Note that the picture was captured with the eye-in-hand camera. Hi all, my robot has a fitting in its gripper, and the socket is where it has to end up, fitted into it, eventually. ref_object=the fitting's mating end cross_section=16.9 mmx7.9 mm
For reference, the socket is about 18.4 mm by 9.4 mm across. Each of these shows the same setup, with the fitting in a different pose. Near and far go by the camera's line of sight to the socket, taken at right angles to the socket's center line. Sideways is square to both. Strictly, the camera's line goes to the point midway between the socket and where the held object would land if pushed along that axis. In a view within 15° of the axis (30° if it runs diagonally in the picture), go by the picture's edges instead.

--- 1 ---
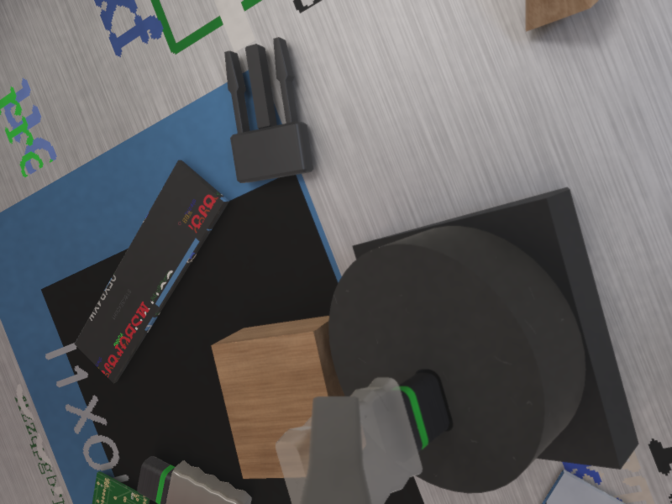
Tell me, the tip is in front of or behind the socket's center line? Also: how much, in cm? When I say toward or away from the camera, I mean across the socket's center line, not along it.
0.0 cm
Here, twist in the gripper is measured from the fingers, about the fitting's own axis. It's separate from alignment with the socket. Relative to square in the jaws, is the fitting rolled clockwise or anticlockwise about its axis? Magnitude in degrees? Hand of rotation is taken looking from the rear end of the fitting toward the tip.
anticlockwise, 27 degrees
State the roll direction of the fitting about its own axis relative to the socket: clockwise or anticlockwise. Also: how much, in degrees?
0 degrees
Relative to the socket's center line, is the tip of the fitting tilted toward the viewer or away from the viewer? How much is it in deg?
0 degrees
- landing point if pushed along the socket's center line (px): (433, 400)

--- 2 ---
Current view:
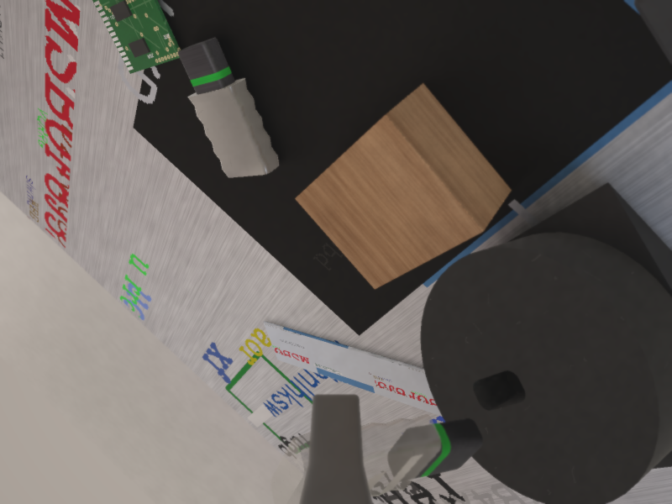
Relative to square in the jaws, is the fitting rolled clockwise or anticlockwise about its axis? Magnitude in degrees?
clockwise, 23 degrees
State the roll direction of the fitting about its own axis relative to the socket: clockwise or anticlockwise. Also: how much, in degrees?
anticlockwise, 21 degrees
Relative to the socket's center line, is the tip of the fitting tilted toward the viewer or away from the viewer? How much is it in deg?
toward, 3 degrees
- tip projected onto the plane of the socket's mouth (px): (509, 415)

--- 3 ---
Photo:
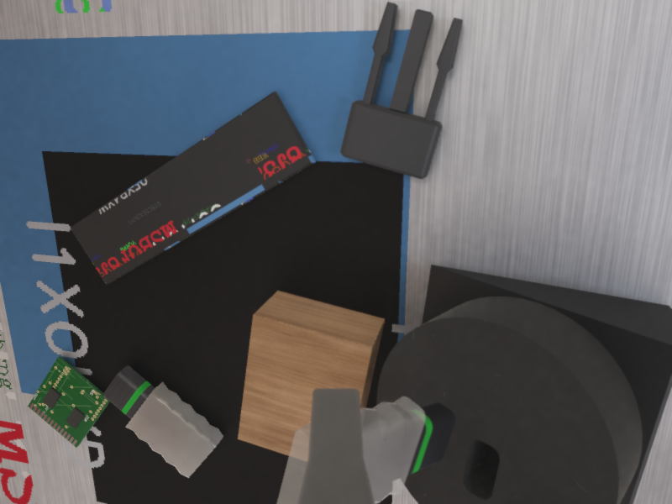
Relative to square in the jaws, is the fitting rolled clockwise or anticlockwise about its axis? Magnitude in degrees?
clockwise, 2 degrees
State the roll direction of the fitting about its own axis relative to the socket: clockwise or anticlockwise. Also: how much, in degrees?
clockwise, 4 degrees
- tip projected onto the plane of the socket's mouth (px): (456, 417)

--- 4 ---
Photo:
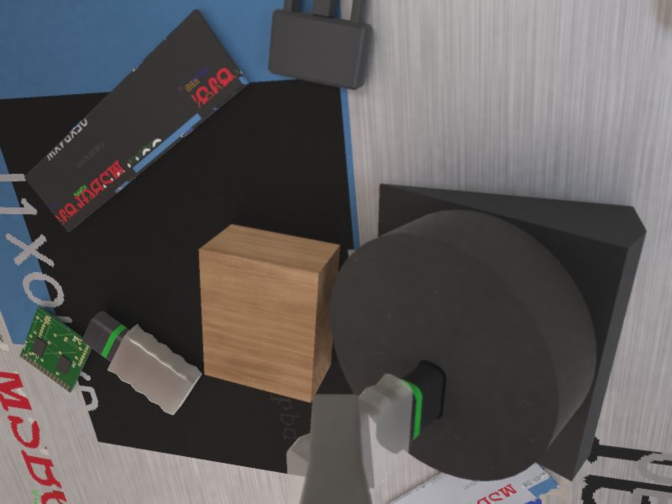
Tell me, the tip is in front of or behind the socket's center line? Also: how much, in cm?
0.0 cm
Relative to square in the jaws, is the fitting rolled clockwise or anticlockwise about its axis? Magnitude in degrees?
0 degrees
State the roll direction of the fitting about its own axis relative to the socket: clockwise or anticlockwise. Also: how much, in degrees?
0 degrees
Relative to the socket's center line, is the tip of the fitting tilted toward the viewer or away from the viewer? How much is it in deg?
0 degrees
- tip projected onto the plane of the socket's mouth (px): (430, 389)

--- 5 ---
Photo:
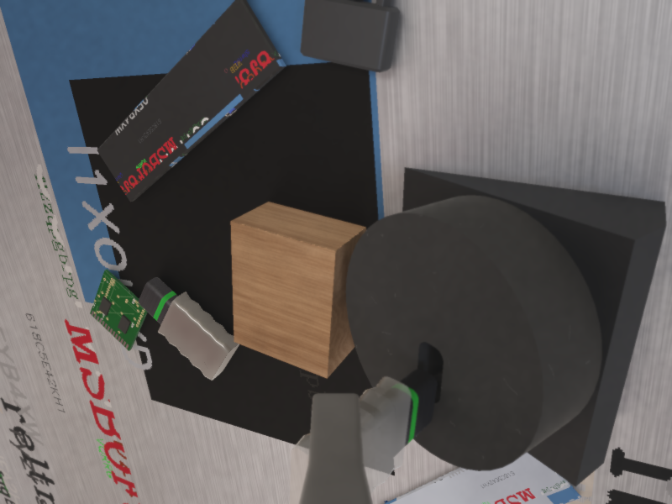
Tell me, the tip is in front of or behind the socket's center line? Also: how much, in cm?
behind, 0.6 cm
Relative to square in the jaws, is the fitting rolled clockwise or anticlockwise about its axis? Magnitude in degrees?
clockwise, 1 degree
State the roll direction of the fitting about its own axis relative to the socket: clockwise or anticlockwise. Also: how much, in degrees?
0 degrees
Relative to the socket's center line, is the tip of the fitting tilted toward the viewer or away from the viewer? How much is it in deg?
away, 12 degrees
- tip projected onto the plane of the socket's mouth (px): (427, 393)

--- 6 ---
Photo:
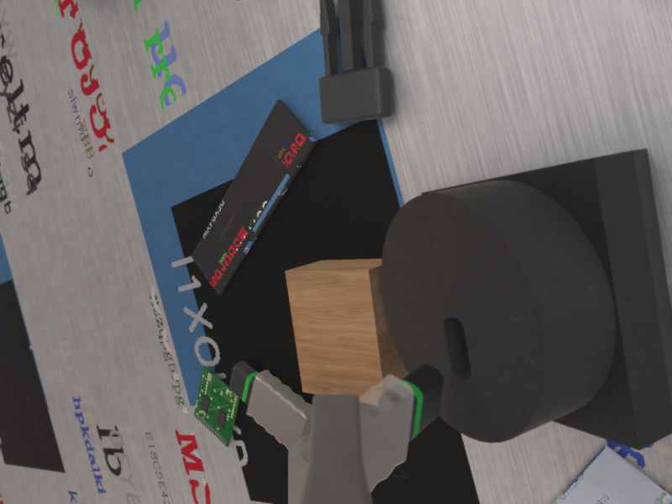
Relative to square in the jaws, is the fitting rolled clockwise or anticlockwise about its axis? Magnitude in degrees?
clockwise, 3 degrees
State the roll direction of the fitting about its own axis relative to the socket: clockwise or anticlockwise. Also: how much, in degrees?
clockwise, 26 degrees
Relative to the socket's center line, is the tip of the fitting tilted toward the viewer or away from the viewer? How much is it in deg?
away, 15 degrees
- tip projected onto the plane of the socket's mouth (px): (463, 377)
